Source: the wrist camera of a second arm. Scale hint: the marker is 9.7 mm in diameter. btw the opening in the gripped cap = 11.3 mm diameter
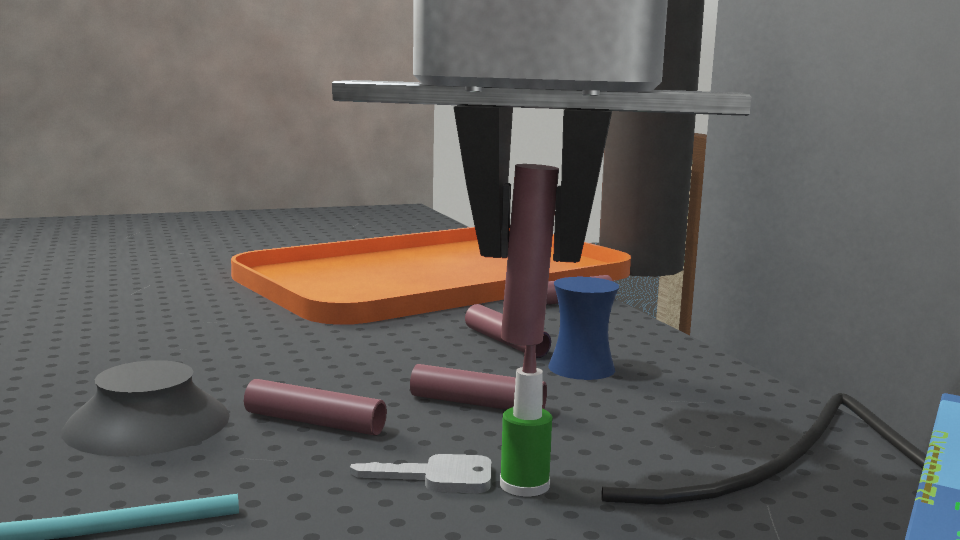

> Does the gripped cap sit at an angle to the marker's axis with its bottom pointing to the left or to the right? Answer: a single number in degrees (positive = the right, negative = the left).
-3
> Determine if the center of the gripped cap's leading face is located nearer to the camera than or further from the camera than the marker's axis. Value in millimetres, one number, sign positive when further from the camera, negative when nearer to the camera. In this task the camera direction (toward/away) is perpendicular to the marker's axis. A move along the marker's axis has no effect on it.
-2.3
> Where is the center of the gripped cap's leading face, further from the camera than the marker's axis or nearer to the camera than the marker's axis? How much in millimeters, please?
Nearer, 2.3 mm
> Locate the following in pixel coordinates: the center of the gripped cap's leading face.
[521, 339]
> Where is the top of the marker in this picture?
[530, 341]
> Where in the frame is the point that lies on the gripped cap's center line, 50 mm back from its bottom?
[535, 187]
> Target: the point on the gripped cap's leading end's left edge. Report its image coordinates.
[500, 337]
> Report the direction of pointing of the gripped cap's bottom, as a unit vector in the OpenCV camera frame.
[-0.07, 0.97, 0.23]
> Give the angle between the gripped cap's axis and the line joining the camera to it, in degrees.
73°
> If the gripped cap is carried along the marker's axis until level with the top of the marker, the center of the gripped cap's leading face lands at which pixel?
[521, 343]
